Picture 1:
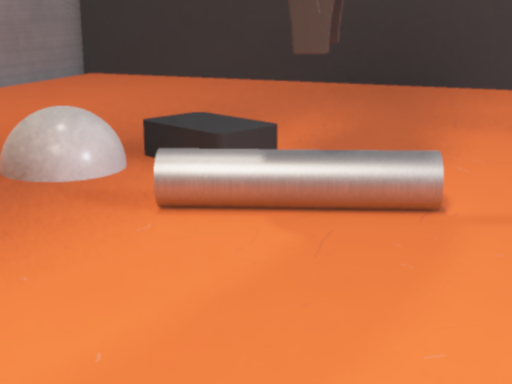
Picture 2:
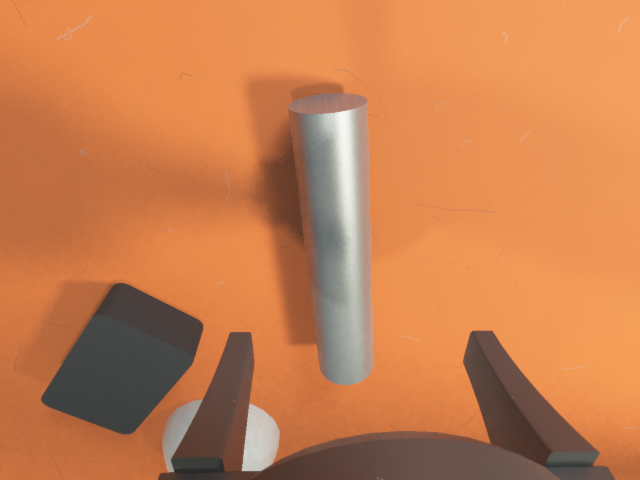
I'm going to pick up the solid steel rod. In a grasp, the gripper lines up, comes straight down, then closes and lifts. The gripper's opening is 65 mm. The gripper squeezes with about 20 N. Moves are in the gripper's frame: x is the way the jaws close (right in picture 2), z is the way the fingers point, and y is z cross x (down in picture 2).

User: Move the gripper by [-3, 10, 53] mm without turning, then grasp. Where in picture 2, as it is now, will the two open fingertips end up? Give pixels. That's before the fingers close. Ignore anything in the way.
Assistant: [262, 271] and [415, 271]

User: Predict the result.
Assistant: It slips out of the fingers as they lift.
